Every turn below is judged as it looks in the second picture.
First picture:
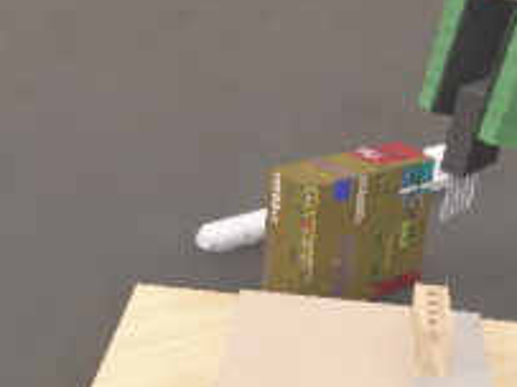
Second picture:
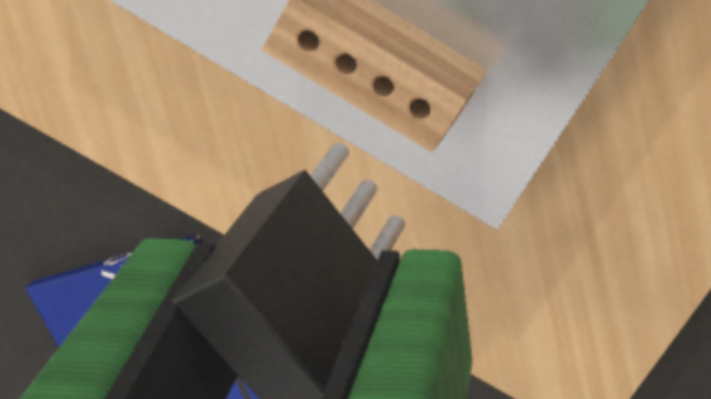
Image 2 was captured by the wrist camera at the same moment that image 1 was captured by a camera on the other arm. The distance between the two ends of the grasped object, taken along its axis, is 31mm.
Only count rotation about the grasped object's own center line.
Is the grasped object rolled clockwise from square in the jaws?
no
